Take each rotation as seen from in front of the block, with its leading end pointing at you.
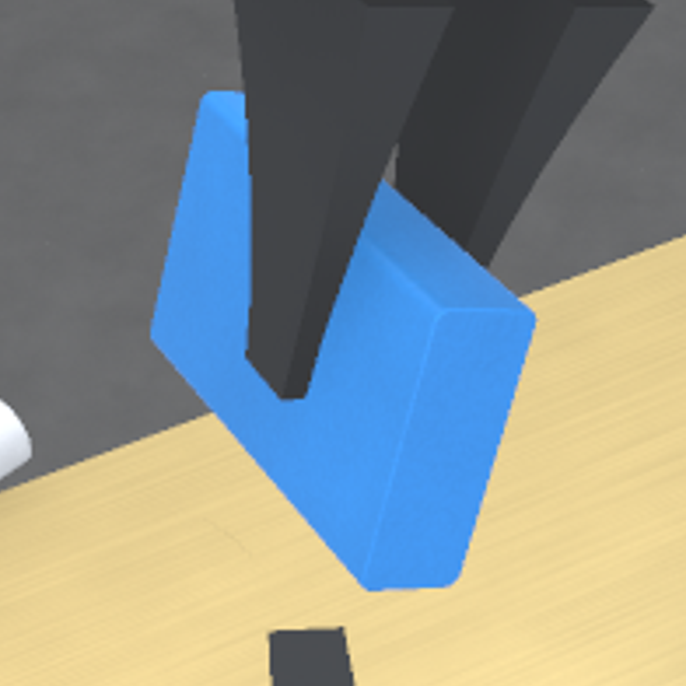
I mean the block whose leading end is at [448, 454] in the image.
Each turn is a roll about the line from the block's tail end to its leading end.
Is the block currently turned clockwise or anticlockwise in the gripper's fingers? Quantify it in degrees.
Clockwise, 5°
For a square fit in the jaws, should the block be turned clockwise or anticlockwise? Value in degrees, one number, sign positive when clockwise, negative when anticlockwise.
-5
